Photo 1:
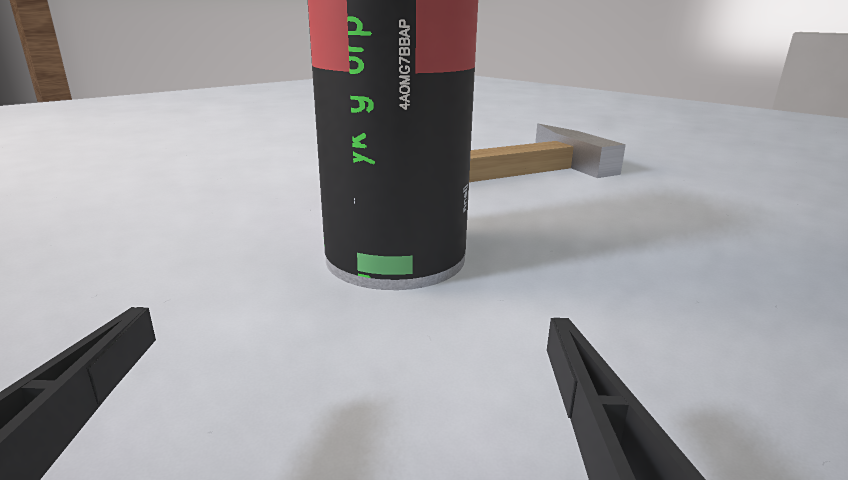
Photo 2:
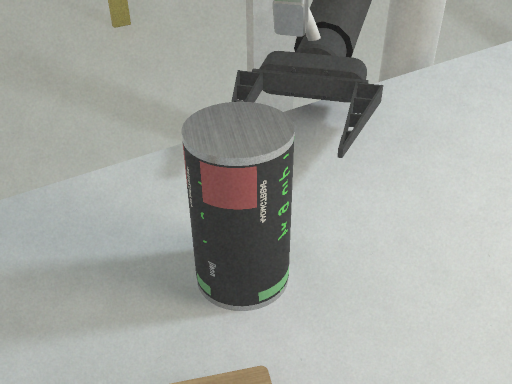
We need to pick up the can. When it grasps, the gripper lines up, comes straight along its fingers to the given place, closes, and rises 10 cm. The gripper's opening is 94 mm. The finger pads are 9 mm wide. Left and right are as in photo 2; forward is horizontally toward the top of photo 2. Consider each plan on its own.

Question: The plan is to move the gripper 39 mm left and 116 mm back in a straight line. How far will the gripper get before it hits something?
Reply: All the way

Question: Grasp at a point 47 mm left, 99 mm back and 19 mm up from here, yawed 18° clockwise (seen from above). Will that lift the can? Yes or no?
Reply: No

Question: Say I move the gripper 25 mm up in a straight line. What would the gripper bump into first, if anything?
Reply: Nothing

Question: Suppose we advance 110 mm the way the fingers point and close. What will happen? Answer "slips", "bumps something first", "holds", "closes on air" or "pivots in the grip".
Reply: holds

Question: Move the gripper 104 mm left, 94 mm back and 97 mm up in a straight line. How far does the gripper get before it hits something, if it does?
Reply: About 127 mm

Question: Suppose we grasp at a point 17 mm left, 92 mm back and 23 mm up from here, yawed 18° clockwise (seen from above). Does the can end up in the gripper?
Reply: No.

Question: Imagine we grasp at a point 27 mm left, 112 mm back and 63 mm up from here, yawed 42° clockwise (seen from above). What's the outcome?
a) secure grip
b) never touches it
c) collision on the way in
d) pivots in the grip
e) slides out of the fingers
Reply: a

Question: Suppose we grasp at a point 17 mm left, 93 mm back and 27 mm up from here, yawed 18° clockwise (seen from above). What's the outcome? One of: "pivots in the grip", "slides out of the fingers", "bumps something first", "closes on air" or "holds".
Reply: slides out of the fingers

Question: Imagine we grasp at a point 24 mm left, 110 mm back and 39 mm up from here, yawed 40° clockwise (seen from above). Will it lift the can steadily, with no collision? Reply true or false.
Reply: true

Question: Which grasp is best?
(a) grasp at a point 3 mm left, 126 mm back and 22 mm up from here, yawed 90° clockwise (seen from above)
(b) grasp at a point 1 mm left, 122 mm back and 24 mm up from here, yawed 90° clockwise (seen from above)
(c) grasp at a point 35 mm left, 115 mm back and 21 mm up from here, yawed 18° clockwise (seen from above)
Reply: (c)

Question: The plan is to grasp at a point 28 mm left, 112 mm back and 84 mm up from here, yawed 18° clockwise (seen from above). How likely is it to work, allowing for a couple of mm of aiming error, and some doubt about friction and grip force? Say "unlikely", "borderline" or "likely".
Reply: likely

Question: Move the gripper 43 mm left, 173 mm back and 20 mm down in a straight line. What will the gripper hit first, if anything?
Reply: The table
